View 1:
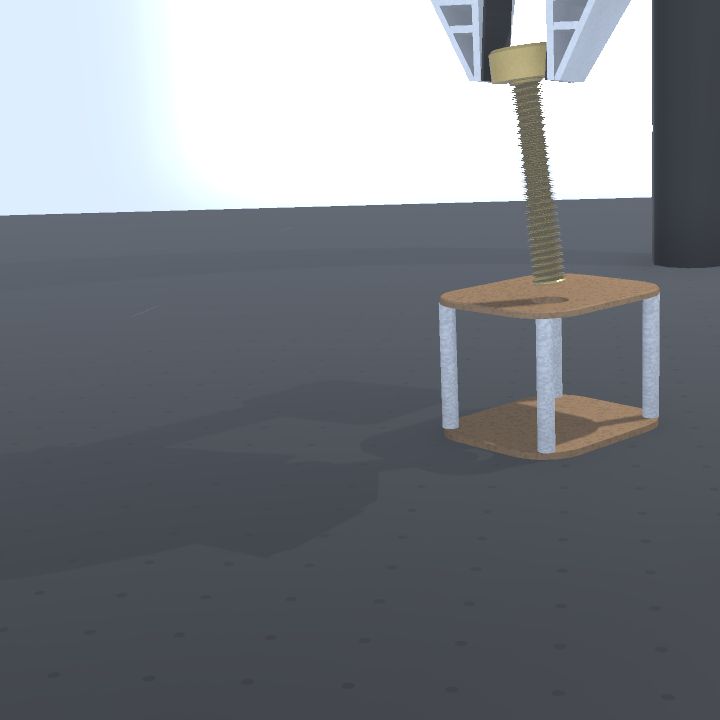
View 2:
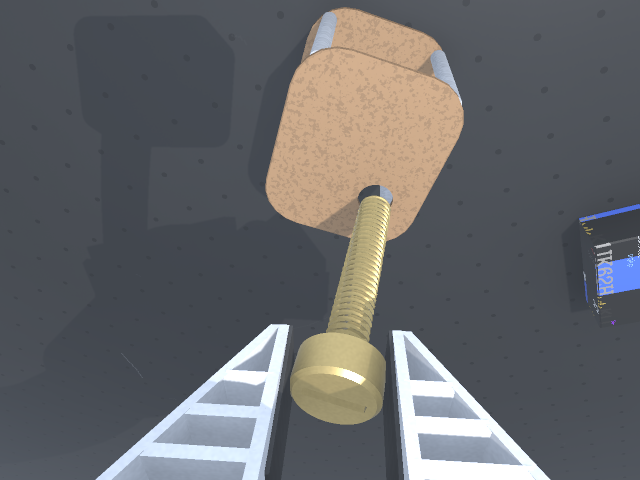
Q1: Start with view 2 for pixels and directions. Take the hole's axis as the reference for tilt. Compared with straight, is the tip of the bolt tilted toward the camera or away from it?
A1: The tip is tilted 1.7° away from the camera.
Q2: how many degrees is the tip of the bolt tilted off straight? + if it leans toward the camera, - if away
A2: -1.7°
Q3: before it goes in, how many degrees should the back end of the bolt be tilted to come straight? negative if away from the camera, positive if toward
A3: -1.7°
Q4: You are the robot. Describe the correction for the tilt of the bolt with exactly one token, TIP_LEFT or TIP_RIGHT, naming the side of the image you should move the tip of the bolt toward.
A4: TIP_LEFT
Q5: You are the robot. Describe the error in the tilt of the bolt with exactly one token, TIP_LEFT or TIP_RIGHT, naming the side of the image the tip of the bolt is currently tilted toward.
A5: TIP_RIGHT
